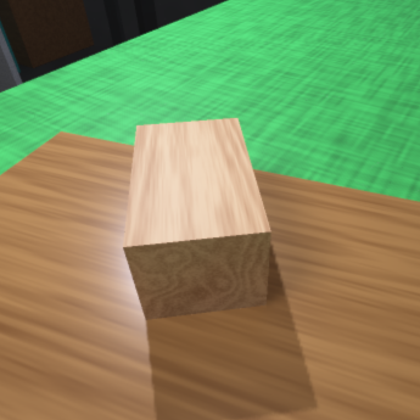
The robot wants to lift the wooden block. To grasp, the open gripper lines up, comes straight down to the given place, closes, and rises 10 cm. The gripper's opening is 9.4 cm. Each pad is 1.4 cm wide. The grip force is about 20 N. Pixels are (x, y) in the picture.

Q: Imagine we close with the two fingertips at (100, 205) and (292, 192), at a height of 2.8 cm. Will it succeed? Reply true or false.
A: true
